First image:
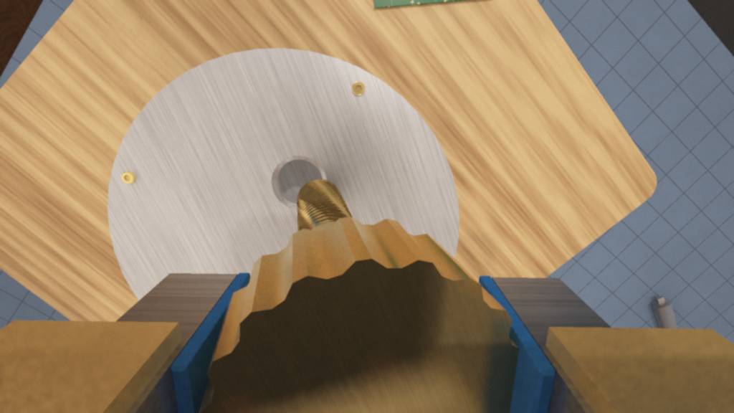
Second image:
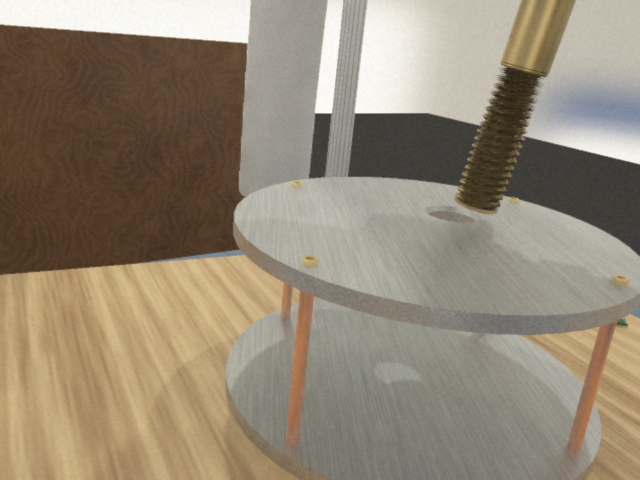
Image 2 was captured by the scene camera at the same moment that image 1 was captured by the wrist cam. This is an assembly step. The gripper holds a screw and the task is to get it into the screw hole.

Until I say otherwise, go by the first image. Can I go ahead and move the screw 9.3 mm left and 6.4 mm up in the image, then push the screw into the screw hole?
Not yet. Tilt the screw's back end 8° left, pivoting on its leading end. Then make that move, and guide it straight in.
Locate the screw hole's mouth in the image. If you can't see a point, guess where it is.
(299,183)
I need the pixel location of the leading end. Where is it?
(319,200)
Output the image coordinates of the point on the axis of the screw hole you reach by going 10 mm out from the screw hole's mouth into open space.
(296,188)
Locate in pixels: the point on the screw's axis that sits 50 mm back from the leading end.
(330,241)
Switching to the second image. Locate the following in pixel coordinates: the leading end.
(475,206)
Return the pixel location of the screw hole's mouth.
(452,213)
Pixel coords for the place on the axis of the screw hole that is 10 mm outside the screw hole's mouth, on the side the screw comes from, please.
(456,192)
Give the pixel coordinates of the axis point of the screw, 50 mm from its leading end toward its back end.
(516,91)
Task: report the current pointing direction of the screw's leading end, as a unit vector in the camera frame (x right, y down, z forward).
[-0.23, 0.90, 0.36]
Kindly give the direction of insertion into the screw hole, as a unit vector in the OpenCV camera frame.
[-0.10, 0.94, 0.33]
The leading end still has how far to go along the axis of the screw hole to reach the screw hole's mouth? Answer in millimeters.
6.8 mm
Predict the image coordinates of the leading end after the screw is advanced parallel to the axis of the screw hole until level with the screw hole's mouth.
(472,221)
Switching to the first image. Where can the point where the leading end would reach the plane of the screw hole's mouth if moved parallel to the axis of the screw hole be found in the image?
(320,196)
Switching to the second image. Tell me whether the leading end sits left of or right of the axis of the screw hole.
Right
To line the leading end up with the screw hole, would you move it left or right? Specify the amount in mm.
Left, 9.2 mm
